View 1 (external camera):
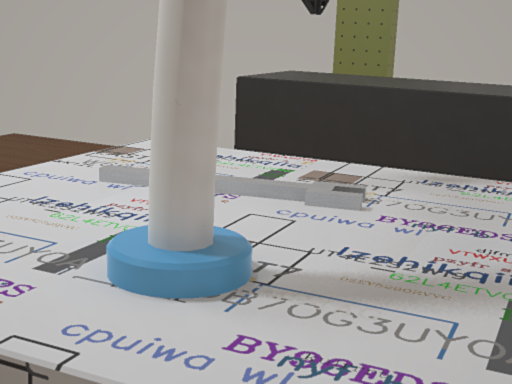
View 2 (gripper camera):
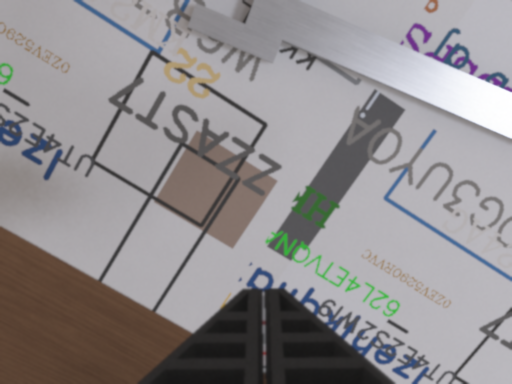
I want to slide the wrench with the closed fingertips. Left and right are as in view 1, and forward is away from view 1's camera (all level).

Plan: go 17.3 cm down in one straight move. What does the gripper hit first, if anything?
The table
